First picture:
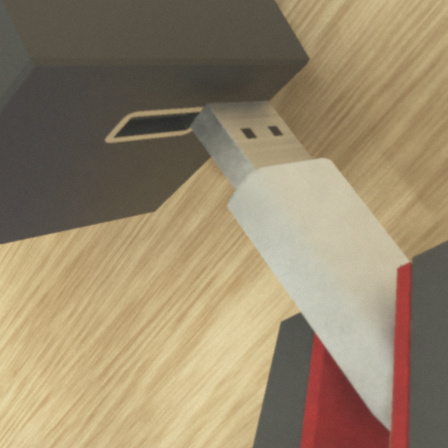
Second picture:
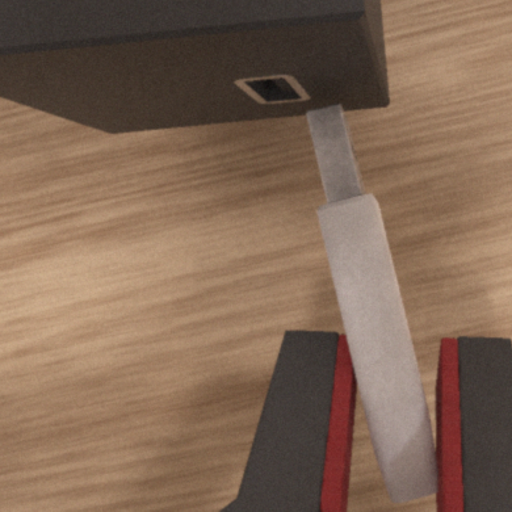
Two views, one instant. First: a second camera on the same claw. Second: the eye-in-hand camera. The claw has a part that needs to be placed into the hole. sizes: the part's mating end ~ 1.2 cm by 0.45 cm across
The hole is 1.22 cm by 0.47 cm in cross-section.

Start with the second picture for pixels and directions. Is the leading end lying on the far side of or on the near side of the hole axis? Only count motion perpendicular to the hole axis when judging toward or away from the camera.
Far side
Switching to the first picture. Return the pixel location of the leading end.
[229, 112]
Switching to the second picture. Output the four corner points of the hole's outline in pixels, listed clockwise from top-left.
[242, 81], [283, 76], [302, 98], [267, 102]
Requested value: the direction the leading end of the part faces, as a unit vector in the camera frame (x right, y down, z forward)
[-0.24, -0.97, 0.07]
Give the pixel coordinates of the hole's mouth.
[274, 90]
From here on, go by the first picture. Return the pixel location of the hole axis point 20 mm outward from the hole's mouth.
[230, 256]
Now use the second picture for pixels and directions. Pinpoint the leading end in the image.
[327, 115]
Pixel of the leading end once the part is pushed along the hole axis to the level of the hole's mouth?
[326, 97]
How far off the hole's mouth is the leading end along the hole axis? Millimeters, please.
2.4 mm
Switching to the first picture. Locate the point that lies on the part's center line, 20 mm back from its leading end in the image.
[315, 227]
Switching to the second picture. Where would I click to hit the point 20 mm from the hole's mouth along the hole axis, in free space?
[287, 252]
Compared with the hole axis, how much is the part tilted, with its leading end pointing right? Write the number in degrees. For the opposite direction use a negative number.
-8.5
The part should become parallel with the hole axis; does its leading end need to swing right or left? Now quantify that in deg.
8.5 deg right
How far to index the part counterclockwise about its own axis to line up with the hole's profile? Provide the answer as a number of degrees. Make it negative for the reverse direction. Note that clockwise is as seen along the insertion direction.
2.1
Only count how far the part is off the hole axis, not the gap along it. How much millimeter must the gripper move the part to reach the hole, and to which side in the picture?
6.4 mm to the left
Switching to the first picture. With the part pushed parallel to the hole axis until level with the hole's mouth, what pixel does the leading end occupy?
[221, 97]
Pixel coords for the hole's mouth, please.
[161, 123]
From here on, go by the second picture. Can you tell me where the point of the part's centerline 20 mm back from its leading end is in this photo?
[363, 262]
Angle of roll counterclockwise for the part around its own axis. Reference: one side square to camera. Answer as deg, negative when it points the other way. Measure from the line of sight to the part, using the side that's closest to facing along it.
3.5
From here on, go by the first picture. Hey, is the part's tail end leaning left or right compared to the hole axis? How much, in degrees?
6.4 deg right
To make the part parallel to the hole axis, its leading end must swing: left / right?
Right
